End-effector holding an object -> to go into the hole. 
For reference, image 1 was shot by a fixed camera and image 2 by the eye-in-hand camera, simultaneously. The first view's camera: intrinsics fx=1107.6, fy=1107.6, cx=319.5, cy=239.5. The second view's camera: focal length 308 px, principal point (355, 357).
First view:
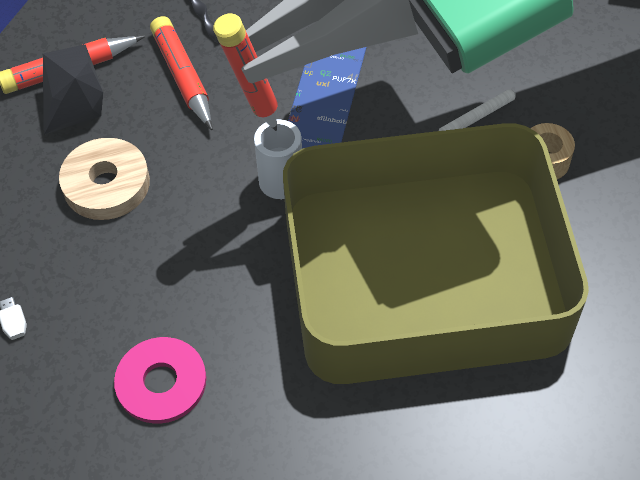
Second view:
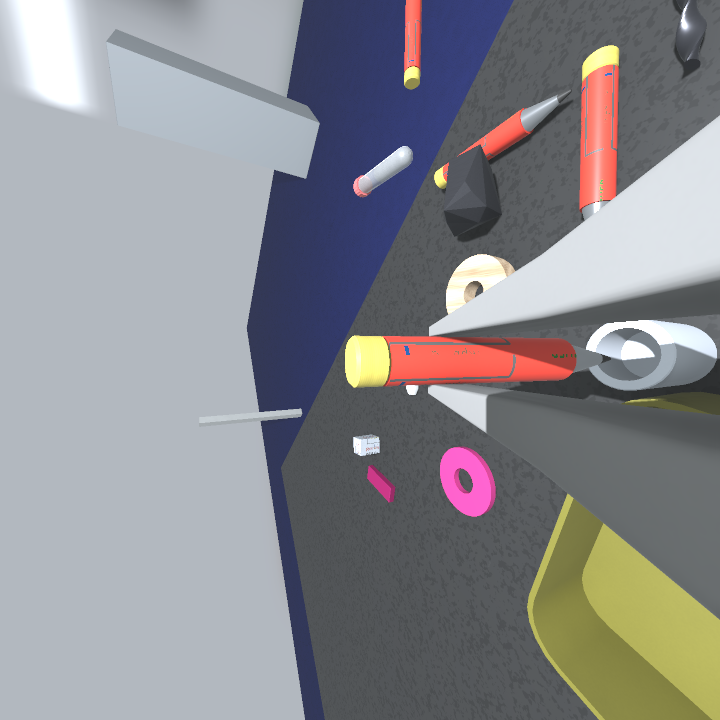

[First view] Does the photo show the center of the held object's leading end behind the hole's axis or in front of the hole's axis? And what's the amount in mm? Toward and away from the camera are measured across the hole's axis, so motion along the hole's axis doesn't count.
1.9 mm in front
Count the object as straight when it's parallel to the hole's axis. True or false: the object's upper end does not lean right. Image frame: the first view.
true
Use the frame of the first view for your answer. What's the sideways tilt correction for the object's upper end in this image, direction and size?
Right, 11.6°
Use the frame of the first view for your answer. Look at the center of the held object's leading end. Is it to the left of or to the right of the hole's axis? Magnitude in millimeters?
0.6 mm left
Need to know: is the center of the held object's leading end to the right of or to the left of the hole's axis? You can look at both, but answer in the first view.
Left
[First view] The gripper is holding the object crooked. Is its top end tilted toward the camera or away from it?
toward
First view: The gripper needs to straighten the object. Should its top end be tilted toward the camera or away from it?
away
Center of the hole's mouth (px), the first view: (277, 137)
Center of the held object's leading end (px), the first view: (275, 129)
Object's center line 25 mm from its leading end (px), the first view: (264, 105)
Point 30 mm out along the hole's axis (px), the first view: (274, 103)
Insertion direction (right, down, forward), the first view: [0.02, 0.54, 0.84]
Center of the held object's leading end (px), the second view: (609, 358)
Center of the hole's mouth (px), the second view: (625, 354)
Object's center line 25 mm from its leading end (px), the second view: (554, 359)
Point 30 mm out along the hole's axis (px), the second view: (582, 354)
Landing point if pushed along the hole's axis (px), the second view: (621, 358)
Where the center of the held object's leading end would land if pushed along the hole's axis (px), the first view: (276, 140)
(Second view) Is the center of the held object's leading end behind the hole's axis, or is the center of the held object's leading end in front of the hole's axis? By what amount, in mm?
1.2 mm behind
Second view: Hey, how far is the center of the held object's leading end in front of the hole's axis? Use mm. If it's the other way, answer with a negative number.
-1.2
